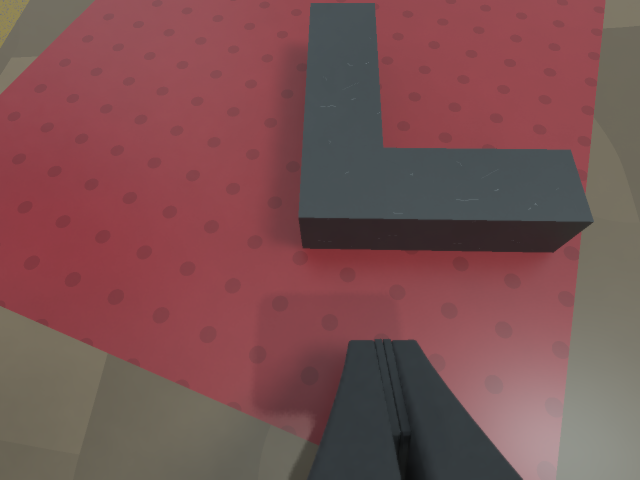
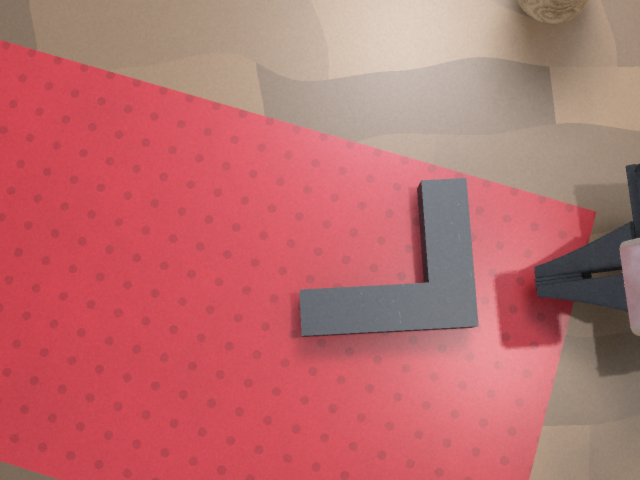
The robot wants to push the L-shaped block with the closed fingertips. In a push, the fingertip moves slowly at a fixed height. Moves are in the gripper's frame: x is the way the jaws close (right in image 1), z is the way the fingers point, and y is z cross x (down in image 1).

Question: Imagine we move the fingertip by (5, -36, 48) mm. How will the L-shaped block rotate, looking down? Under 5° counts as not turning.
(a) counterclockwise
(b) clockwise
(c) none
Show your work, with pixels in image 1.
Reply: The push goes from (380, 362) to (383, 177).
In image 1, it goes mostly up.
The center of mass is at (386, 145). Projected to the push's height, it's at (387, 140).
The push's line passes through the center of mass.
Pushing up, through the center of mass, slides it with almost no turn.
Answer: c
